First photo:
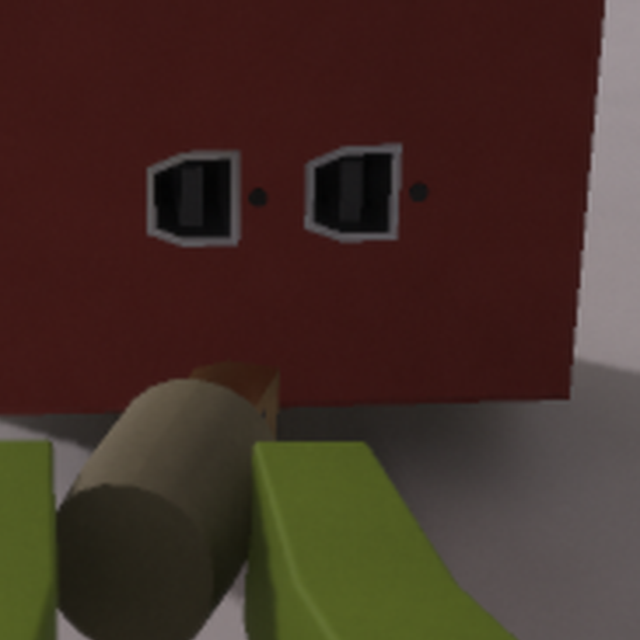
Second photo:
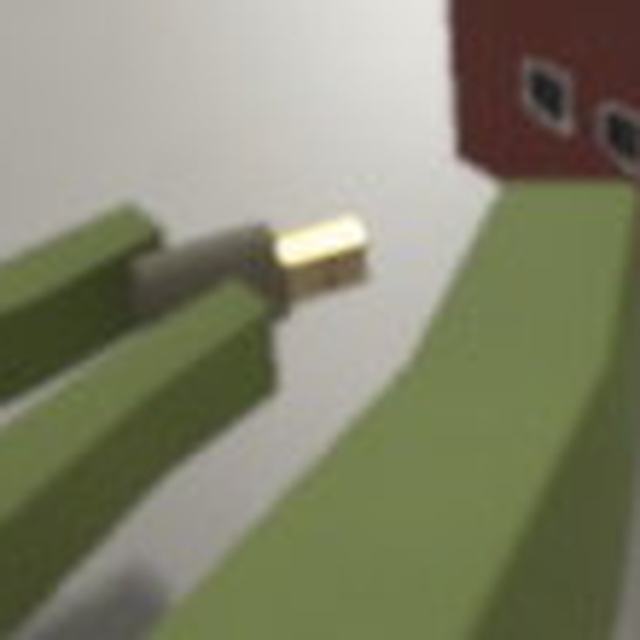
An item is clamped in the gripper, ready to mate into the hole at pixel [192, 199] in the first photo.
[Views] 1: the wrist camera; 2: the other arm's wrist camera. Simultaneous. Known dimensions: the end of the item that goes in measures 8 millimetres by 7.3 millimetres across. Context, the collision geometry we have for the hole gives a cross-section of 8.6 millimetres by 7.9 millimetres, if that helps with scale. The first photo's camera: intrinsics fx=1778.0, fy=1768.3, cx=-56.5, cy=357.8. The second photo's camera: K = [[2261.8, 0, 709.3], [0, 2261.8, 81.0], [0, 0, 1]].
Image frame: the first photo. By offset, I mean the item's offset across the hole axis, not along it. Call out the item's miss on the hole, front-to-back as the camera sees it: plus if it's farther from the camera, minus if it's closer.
+6.6 mm

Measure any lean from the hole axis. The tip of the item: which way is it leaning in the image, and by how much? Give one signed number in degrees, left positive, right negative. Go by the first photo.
-19.9°
